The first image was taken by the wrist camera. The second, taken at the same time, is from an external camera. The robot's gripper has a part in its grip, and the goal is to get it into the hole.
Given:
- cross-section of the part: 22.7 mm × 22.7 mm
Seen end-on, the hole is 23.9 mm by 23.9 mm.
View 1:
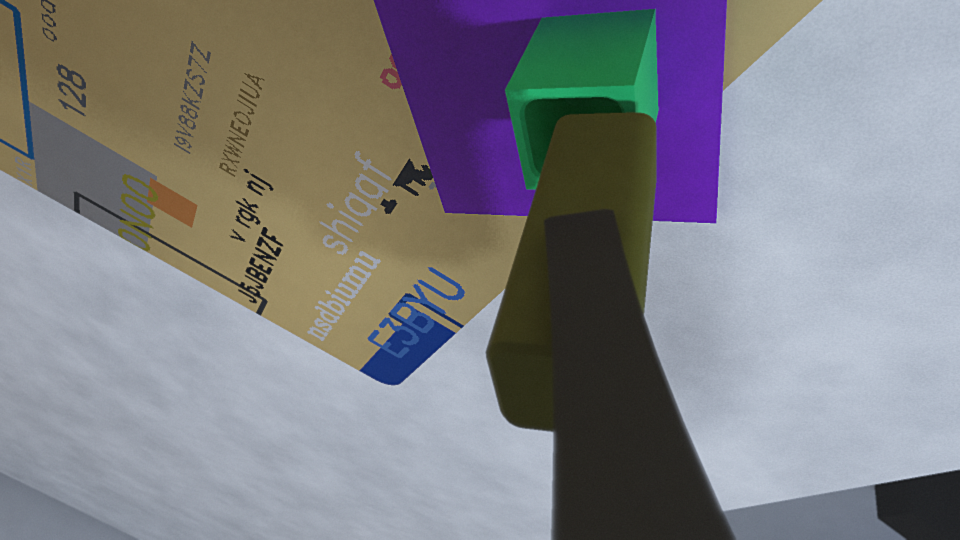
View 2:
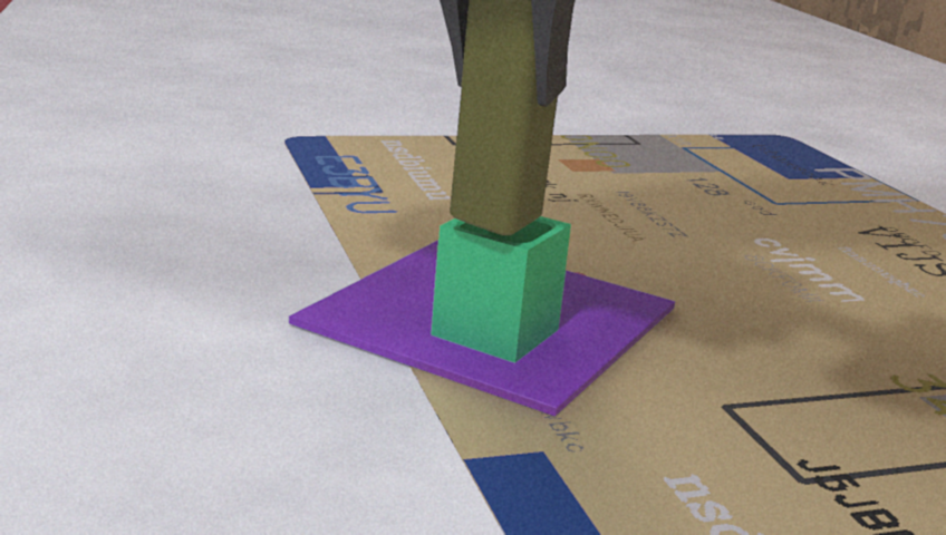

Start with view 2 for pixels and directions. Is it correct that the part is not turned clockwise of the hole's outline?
No

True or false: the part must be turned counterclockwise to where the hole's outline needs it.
True

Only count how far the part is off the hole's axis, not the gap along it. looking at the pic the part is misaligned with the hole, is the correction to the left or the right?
to the right

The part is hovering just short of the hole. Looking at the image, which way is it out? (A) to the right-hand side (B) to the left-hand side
B

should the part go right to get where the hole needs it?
yes

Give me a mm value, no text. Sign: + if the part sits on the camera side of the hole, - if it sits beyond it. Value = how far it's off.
8.1

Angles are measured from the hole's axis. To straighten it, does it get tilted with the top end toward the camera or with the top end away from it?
Top away

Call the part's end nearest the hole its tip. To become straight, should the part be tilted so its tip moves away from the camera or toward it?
It should be tilted so its tip moves toward the camera.
